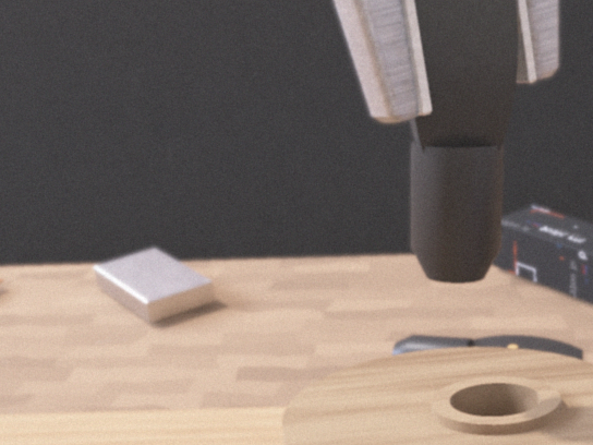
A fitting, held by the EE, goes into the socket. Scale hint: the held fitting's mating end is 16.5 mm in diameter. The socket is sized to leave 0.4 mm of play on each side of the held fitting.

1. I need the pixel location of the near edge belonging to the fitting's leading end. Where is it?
[455, 283]
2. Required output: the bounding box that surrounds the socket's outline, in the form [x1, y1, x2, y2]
[449, 383, 540, 416]
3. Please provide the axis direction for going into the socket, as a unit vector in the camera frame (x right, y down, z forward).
[0.11, 0.97, 0.22]
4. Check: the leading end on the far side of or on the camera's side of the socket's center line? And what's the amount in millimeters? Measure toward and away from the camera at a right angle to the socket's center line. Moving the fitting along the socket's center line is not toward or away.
2.1 mm to the camera's side
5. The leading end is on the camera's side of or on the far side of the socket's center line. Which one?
Camera's side
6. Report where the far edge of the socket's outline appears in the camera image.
[493, 383]
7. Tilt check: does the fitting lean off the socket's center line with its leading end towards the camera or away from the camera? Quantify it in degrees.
2° towards
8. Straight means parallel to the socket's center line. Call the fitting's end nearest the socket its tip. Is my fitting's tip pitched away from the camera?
No.
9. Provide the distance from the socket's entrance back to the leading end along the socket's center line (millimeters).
25.5
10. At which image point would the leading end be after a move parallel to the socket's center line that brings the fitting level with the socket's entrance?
[465, 404]
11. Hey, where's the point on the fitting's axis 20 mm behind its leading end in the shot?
[456, 169]
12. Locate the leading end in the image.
[455, 276]
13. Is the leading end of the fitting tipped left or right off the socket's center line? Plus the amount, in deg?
5° left
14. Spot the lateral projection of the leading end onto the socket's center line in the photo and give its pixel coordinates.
[485, 271]
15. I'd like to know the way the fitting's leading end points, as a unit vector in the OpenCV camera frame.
[0.02, 0.98, 0.20]
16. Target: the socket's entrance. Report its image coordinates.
[494, 399]
